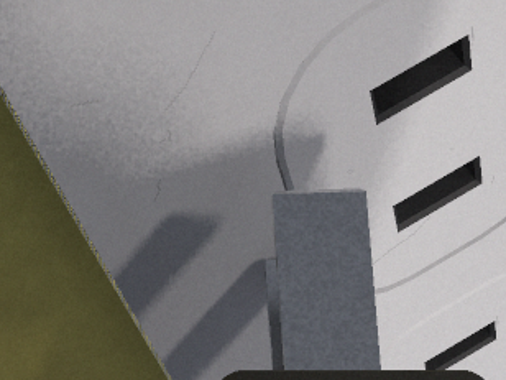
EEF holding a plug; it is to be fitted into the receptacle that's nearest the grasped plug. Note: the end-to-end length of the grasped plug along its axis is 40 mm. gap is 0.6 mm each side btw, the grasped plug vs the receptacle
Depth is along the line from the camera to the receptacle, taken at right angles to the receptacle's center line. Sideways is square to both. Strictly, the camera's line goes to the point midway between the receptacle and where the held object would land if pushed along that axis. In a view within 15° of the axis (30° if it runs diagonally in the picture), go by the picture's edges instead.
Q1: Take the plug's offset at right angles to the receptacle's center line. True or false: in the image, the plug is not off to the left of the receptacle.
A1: False
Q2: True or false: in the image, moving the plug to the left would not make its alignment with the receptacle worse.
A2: False
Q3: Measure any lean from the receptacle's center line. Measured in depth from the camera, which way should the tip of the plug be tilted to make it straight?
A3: Away from the camera
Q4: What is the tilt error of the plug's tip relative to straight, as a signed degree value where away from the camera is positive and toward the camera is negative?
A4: -10°
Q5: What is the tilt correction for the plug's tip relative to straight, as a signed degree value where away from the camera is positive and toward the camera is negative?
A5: +10°
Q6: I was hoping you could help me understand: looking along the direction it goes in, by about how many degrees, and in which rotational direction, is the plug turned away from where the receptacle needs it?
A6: 10° clockwise
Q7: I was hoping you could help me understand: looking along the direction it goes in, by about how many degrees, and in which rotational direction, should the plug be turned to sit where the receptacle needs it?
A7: 10° counterclockwise
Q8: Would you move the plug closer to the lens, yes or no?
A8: No
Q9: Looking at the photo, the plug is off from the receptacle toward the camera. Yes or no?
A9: Yes
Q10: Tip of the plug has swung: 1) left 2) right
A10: 2
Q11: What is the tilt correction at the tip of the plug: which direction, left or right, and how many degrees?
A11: Left, 31°
